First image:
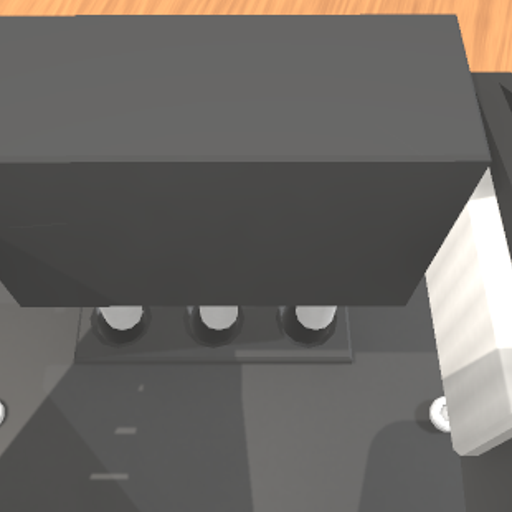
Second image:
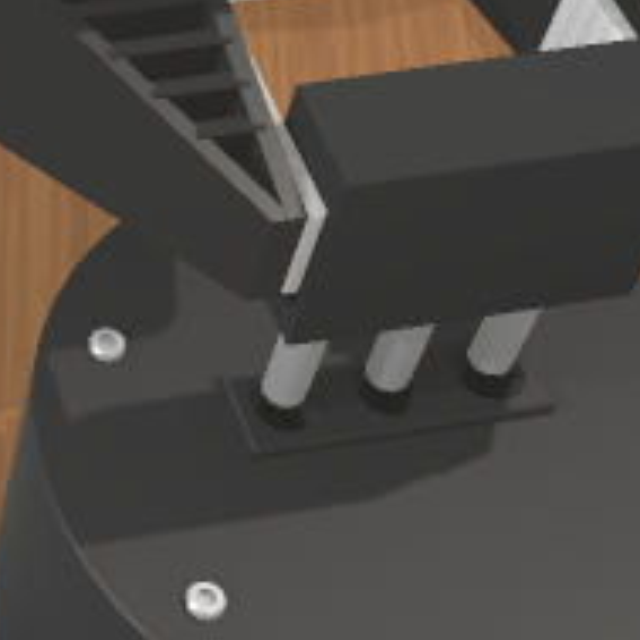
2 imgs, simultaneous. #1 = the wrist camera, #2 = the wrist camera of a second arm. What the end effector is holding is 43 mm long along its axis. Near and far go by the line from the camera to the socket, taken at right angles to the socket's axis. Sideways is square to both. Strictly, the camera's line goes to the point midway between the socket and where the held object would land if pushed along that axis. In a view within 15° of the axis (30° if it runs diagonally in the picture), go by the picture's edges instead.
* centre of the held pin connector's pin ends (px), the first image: (219, 311)
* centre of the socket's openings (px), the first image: (213, 318)
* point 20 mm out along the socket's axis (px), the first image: (207, 249)
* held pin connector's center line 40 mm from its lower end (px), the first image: (203, 109)
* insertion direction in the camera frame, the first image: [0.00, 0.50, 0.86]
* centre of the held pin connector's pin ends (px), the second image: (387, 373)
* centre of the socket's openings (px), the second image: (387, 387)
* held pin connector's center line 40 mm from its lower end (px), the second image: (498, 129)
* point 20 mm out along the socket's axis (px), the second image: (438, 276)
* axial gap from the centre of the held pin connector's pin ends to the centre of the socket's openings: 2.7 mm
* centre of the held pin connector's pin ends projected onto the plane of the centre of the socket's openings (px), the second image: (380, 387)
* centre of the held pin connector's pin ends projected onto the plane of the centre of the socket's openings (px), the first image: (219, 319)
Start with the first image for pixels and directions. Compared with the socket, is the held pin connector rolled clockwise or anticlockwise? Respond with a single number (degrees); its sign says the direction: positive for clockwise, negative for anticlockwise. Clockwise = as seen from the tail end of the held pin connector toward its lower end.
0
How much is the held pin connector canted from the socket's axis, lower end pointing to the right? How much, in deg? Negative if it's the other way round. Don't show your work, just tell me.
0
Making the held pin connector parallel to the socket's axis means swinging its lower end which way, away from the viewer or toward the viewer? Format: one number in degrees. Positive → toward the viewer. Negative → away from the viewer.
0
